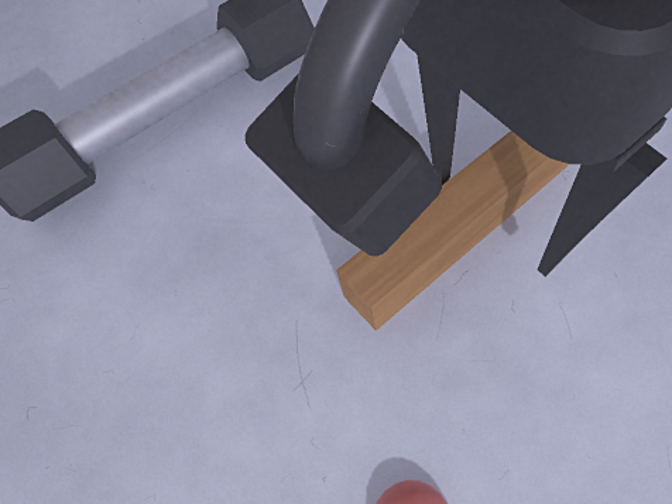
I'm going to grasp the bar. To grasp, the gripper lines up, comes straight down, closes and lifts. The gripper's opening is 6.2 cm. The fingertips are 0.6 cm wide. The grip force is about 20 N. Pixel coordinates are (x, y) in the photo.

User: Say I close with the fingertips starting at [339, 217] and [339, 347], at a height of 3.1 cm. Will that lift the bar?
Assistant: No
